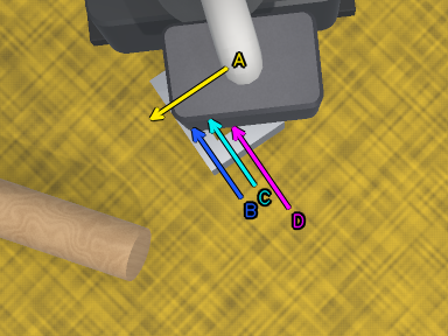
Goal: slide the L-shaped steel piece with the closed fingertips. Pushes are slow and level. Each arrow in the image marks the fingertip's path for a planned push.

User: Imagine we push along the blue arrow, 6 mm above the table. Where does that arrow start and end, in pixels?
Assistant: From (240, 197) to (194, 130)

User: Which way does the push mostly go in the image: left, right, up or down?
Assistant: up

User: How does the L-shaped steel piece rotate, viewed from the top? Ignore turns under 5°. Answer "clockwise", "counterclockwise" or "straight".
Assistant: clockwise
